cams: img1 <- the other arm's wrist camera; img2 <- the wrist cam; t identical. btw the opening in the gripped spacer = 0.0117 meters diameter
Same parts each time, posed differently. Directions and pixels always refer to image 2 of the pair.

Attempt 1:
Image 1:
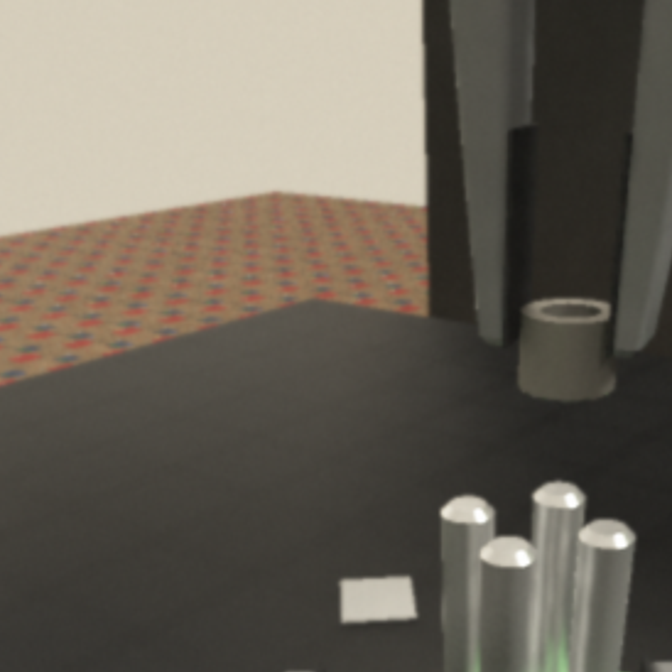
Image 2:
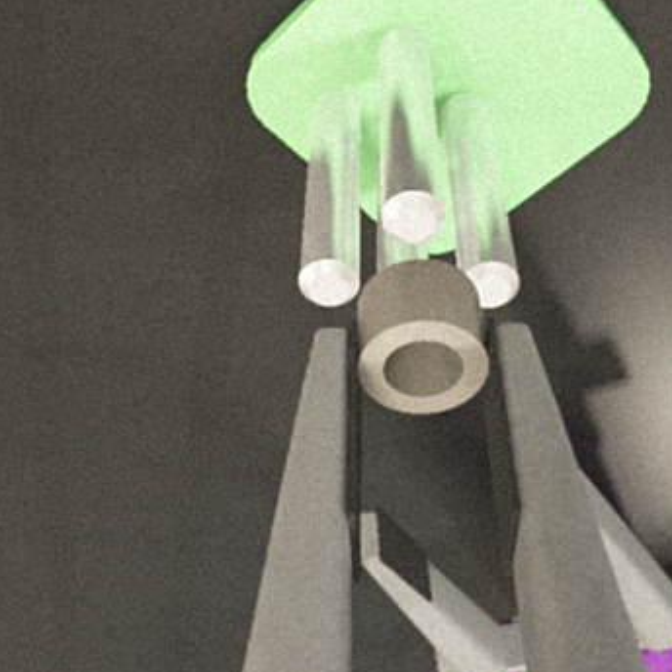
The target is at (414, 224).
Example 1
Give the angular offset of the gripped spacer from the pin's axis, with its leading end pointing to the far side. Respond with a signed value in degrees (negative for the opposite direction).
0

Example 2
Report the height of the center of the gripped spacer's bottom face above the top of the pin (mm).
21.1

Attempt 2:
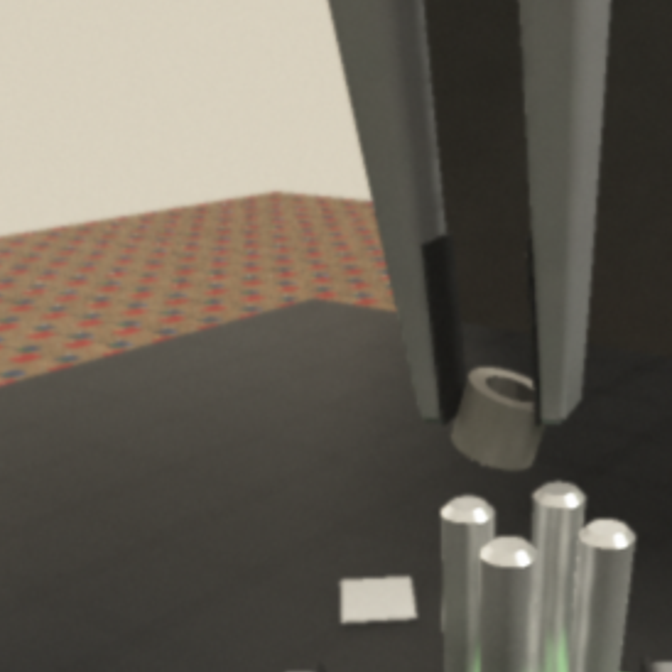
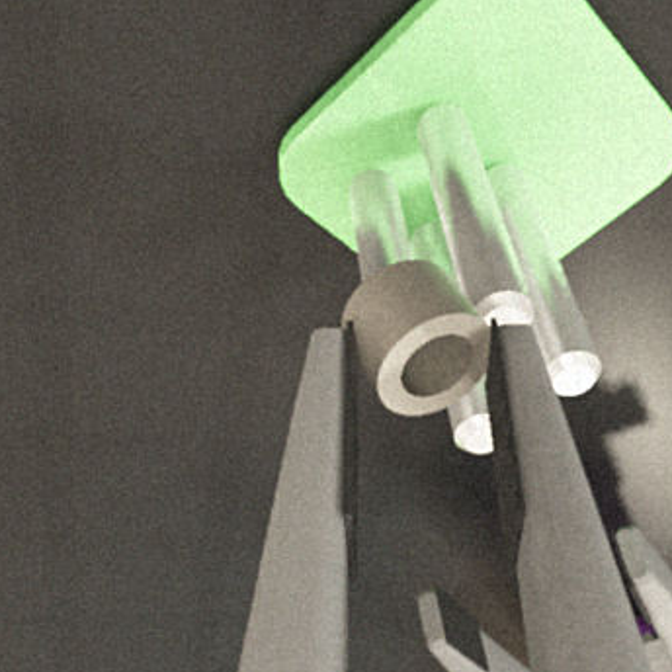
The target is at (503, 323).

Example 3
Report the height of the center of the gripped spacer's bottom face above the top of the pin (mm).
3.6

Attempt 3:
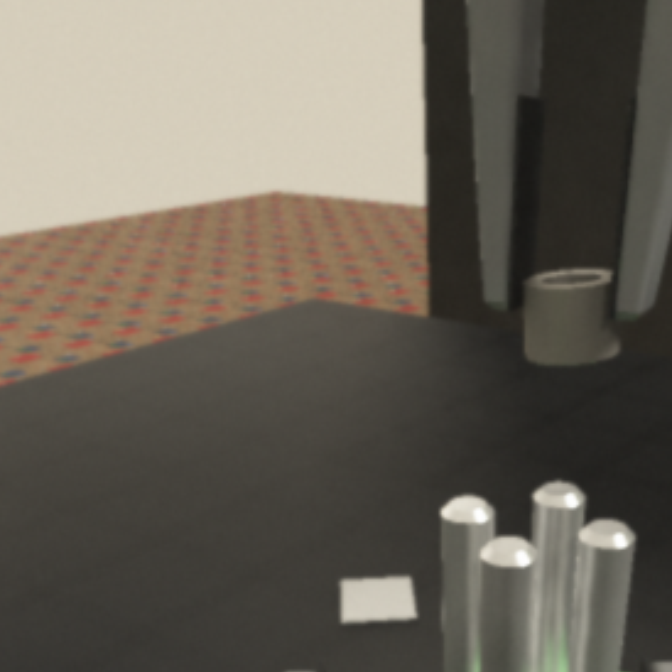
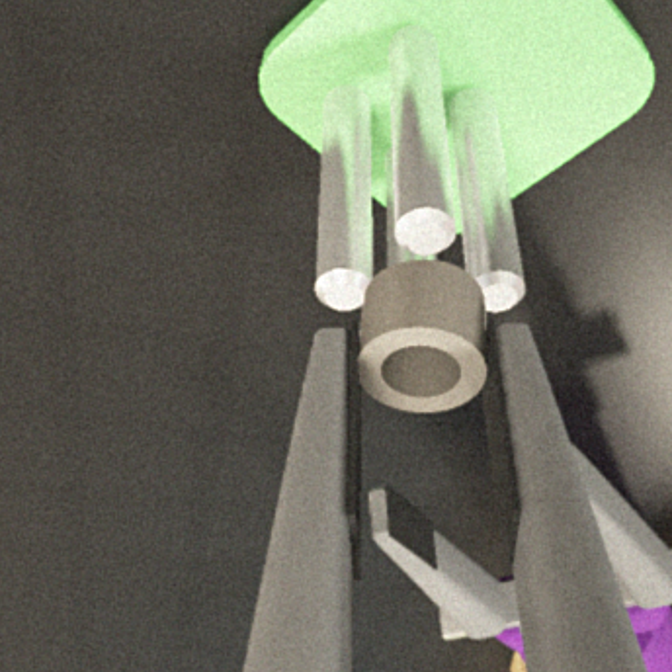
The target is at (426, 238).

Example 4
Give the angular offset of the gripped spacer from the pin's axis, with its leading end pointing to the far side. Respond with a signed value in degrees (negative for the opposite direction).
1

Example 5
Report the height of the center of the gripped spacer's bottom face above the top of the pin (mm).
24.8

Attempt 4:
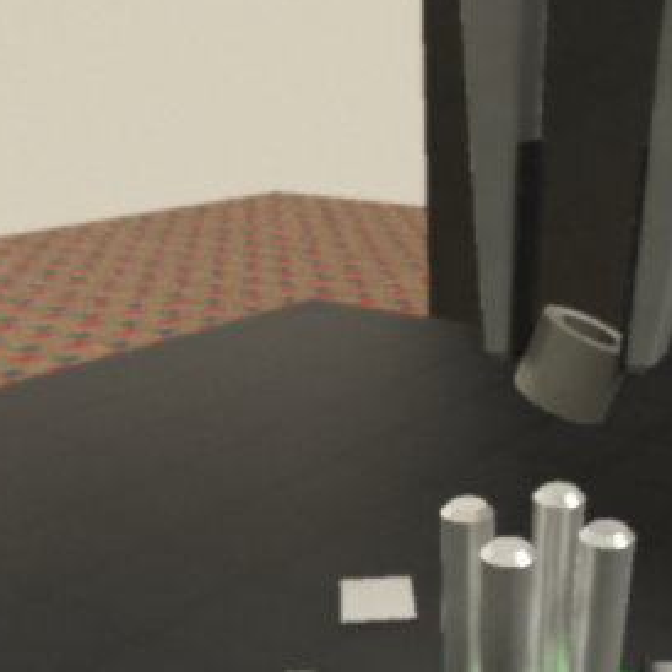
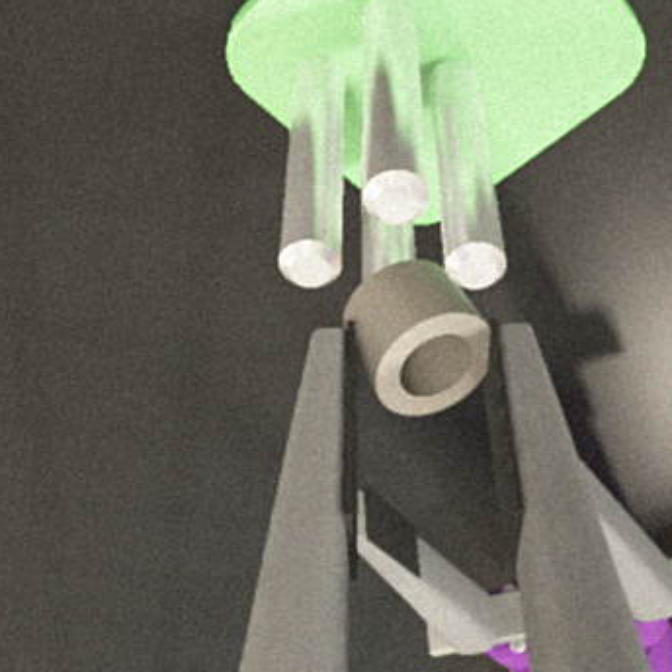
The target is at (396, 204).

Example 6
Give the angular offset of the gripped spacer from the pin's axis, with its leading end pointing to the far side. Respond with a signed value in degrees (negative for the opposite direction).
5

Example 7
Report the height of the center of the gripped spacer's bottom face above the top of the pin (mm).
19.8
